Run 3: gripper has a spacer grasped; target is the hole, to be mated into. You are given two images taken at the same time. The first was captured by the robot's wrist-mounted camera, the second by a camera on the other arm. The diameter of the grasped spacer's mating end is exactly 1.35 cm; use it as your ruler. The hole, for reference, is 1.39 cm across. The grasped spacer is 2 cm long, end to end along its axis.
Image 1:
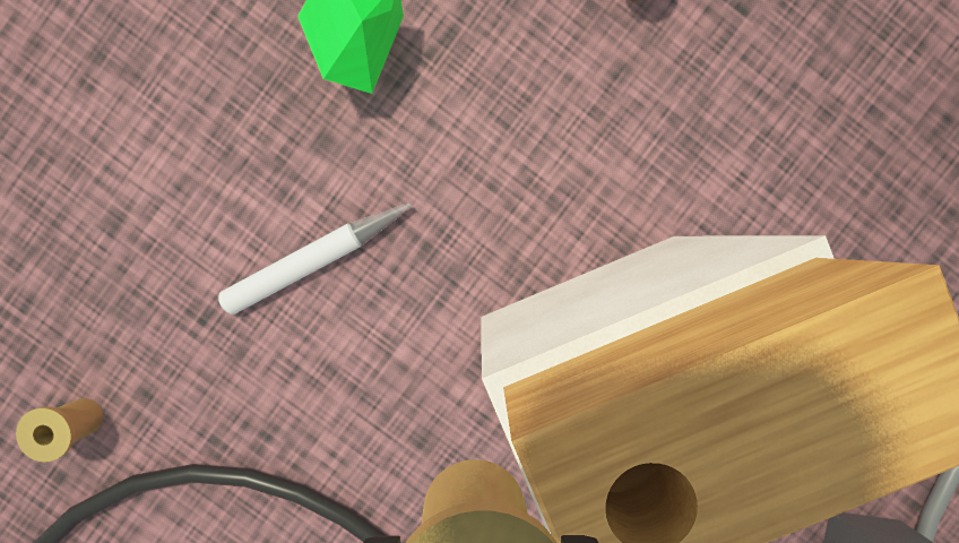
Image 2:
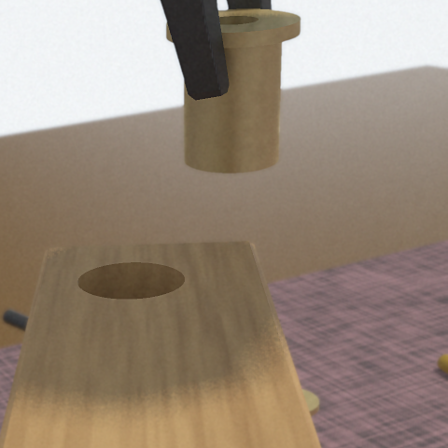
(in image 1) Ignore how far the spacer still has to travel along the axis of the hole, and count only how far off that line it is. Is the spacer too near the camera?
Yes
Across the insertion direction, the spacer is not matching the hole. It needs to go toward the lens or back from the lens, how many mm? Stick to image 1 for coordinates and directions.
Back from the lens, 13 mm.
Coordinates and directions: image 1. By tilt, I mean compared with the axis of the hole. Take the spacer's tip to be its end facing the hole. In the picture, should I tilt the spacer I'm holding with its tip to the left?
No
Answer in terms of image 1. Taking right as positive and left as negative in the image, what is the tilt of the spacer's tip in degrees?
-3°
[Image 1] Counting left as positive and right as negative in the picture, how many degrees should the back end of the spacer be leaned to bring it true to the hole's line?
3°
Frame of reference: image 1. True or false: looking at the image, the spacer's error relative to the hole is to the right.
False
